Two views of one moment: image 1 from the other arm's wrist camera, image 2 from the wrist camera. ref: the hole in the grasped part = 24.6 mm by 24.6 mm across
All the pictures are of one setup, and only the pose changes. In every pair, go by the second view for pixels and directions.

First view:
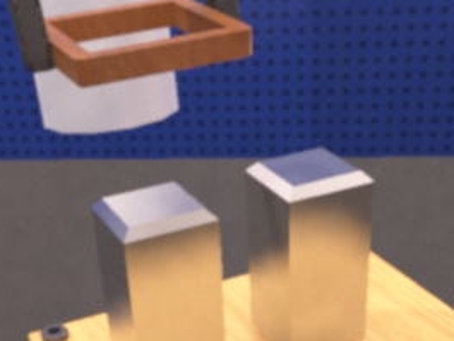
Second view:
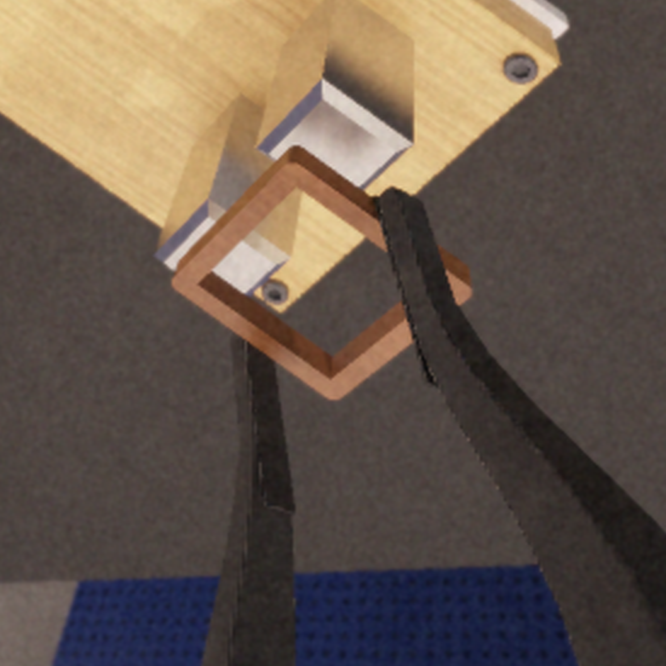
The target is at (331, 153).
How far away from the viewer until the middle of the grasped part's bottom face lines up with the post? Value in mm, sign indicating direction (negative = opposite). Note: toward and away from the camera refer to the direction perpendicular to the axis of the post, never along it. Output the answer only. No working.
0.0
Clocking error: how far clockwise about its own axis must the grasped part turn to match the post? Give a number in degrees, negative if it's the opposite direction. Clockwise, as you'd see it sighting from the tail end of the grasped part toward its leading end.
0.0
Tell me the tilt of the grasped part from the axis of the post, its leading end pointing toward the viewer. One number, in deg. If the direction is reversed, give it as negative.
0.0
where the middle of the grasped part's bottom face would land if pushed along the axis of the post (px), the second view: (331, 153)

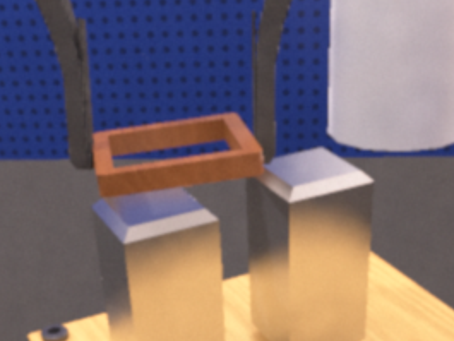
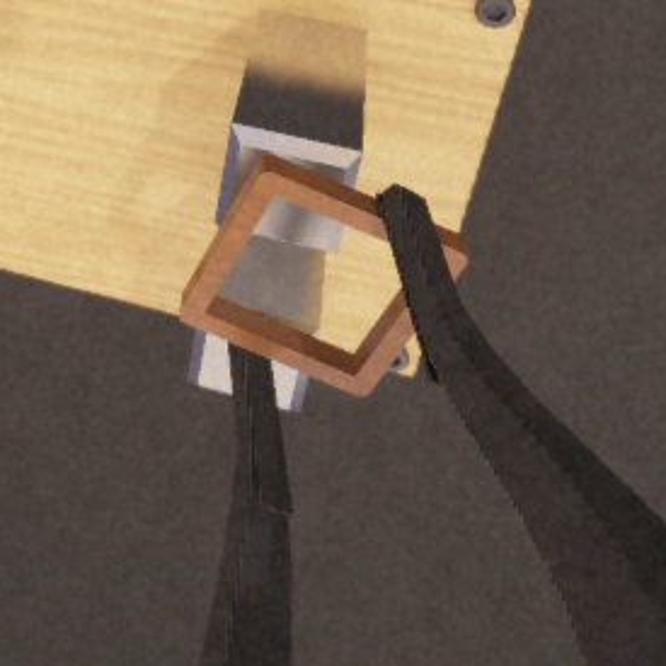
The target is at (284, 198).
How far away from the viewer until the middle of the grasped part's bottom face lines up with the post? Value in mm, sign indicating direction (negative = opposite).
-8.2
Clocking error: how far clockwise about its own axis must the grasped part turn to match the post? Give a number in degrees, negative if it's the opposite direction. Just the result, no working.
-16.1
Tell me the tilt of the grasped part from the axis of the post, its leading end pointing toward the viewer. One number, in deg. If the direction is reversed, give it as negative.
-0.2
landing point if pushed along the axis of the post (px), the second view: (317, 248)

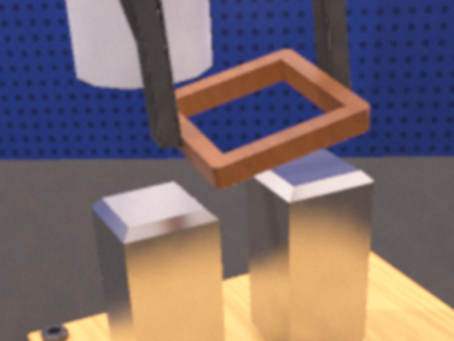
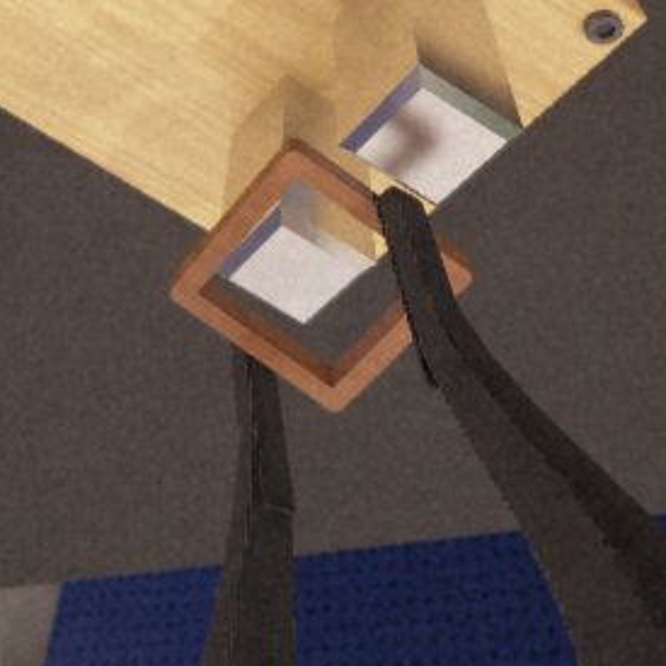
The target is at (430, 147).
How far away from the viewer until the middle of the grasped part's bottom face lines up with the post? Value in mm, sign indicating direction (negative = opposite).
-11.1
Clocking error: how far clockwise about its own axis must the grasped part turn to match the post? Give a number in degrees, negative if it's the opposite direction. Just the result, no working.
-0.7
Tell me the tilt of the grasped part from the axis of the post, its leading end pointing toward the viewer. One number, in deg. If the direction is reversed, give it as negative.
-11.3
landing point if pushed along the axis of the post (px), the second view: (315, 205)

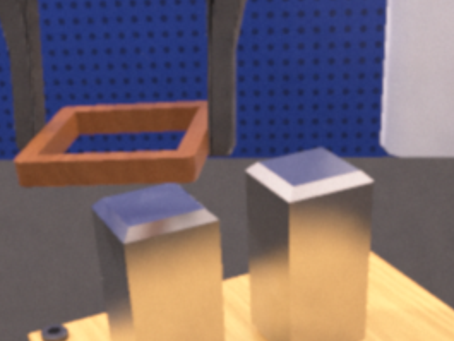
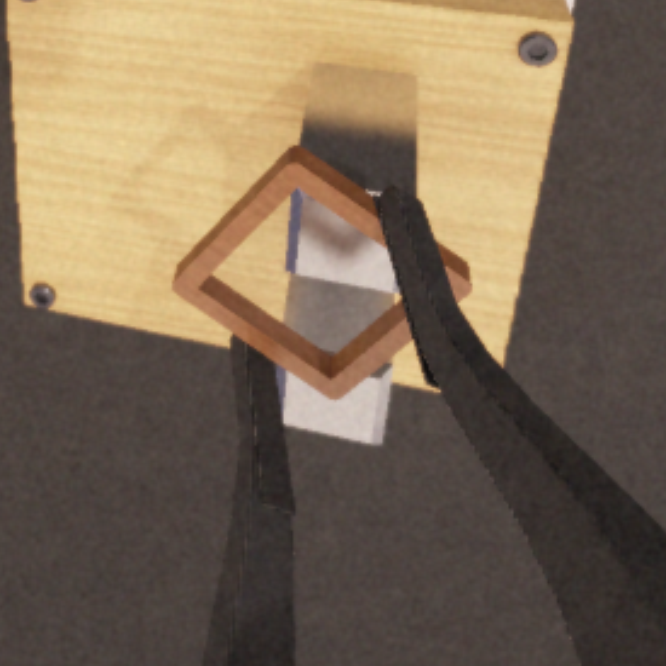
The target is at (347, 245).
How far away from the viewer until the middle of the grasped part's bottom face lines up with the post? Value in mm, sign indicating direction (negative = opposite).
5.7
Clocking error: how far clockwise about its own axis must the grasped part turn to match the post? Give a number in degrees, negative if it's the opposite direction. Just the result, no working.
-32.8
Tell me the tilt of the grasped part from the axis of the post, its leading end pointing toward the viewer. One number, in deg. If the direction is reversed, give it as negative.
-0.5
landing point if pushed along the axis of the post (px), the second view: (323, 212)

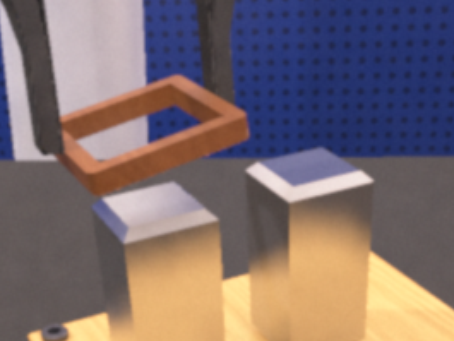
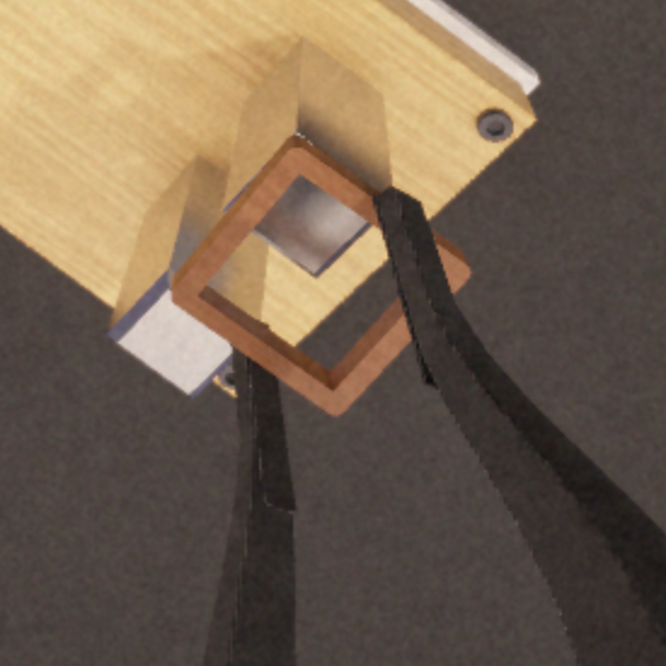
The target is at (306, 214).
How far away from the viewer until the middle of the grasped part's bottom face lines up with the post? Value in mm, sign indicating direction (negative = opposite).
-1.3
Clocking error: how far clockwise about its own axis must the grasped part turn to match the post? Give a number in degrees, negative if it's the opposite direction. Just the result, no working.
1.0
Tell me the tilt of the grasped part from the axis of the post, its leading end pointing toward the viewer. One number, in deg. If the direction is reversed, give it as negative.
-6.1
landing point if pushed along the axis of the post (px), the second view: (316, 222)
